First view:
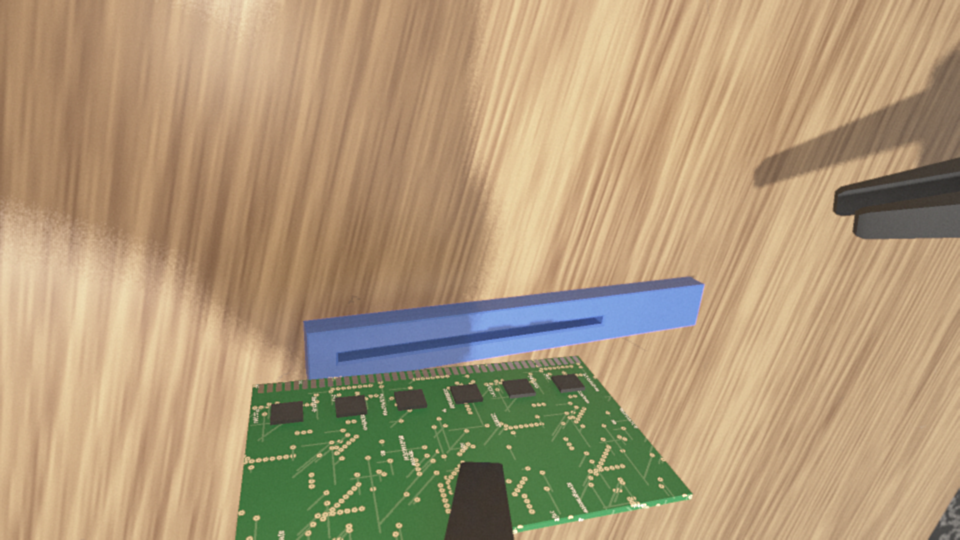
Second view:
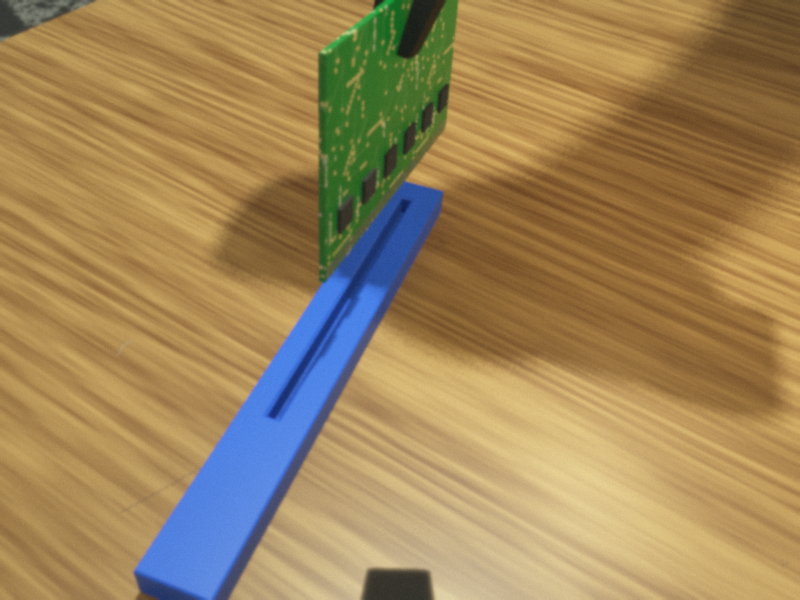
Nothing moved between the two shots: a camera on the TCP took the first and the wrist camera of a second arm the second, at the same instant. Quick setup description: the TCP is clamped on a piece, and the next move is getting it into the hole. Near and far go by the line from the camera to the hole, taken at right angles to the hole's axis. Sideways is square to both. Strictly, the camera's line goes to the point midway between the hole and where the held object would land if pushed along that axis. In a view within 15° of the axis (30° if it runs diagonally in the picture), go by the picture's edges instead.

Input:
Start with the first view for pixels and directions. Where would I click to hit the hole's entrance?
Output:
(484, 337)

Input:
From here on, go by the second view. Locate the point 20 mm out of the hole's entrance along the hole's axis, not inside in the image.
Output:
(350, 232)

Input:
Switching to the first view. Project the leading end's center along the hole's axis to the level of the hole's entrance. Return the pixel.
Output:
(412, 341)

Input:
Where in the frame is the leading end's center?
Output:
(430, 370)

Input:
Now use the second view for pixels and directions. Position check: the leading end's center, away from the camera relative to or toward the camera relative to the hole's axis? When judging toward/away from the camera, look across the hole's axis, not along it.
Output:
Away

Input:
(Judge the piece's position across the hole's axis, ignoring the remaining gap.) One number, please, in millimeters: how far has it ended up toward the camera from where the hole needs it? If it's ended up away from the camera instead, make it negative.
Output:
-21 mm

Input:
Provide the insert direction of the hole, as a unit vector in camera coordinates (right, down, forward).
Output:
[-0.06, 0.72, 0.69]

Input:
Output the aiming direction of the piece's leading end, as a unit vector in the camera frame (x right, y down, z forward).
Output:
[-0.06, 0.79, 0.61]

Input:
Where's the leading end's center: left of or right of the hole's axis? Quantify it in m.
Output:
Right, 0.010 m

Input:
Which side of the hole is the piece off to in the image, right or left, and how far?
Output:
Right, 10 mm

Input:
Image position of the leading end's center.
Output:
(391, 193)

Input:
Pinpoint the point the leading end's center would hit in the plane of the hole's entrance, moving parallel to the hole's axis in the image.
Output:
(388, 241)

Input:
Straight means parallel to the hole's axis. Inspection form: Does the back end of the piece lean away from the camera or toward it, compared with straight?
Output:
The back end leans 6° away from the camera.

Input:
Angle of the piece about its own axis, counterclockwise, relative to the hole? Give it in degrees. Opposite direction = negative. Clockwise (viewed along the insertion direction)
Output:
-1

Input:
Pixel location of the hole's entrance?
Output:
(349, 291)

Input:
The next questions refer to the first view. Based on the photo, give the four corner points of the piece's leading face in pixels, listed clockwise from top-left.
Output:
(262, 383), (571, 355), (570, 360), (262, 388)

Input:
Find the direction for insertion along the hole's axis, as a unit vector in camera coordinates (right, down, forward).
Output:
[-0.39, -0.35, 0.85]

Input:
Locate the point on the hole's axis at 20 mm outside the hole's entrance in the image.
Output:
(513, 371)

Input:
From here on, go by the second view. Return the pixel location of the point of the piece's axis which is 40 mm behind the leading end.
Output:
(400, 47)

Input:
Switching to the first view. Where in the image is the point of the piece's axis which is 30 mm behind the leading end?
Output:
(459, 447)
